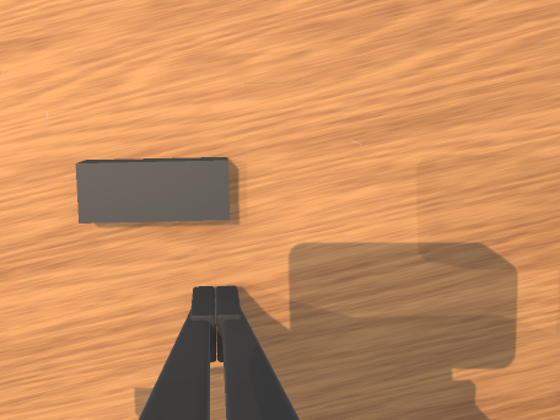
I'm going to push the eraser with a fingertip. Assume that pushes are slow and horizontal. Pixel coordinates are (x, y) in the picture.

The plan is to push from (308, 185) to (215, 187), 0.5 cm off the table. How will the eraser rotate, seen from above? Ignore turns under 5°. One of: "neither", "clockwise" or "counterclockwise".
neither
